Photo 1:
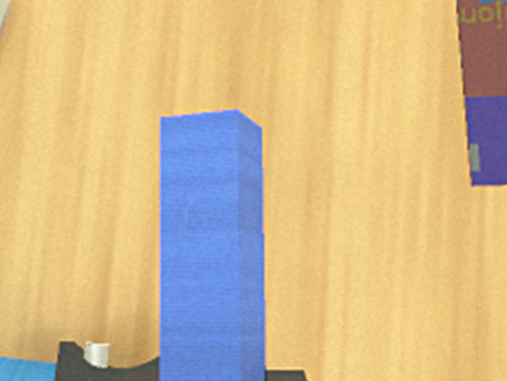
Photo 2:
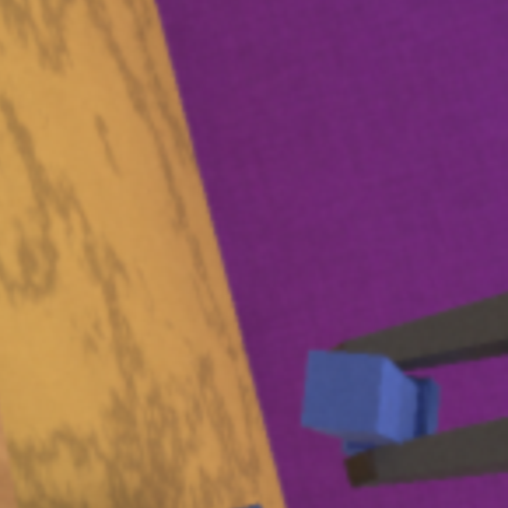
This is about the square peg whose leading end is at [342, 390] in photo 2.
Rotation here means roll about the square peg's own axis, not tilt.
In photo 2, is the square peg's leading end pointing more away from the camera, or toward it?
Toward

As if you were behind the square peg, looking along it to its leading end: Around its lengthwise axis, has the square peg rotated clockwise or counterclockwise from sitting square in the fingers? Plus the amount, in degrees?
Counterclockwise, 20 degrees

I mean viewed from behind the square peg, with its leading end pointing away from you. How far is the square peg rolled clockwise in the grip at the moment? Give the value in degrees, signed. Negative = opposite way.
-20
